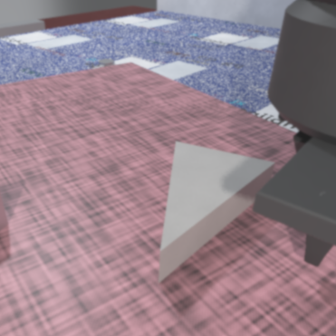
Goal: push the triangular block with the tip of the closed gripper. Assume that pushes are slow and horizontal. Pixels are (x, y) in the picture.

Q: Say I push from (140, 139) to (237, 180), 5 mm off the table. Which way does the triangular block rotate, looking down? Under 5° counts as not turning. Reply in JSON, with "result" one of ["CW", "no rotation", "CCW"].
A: {"result": "CW"}
